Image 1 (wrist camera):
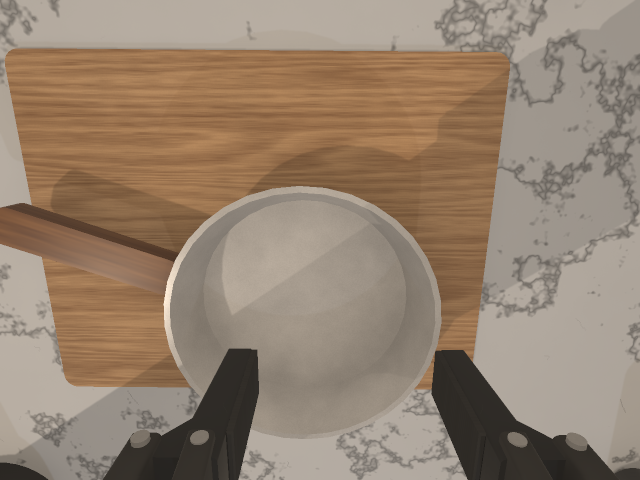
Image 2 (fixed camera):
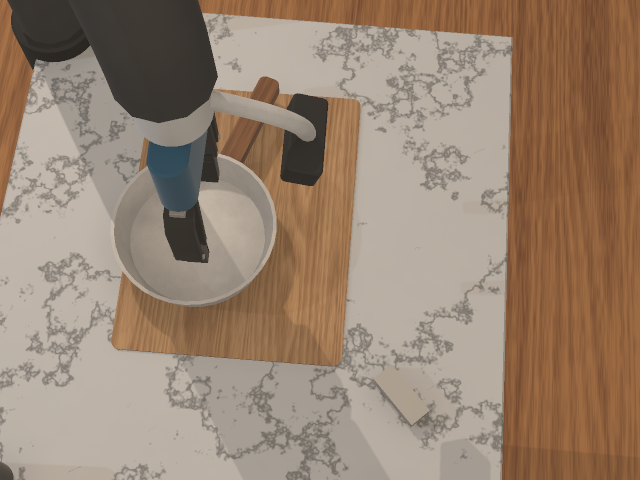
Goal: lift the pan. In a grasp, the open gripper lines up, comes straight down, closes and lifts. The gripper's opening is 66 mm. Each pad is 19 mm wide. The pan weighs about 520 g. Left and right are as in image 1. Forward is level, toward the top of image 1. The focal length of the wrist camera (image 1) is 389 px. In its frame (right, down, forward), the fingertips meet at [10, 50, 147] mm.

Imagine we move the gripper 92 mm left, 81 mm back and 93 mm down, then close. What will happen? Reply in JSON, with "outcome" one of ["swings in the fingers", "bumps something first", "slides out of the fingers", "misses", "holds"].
{"outcome": "bumps something first"}

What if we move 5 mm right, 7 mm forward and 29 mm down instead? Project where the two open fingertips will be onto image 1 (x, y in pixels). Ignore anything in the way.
[279, 317] and [427, 318]

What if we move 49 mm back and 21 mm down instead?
[270, 436] and [412, 437]

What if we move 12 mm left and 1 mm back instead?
[227, 374] and [401, 375]

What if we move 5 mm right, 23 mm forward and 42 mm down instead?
[281, 274] and [423, 275]
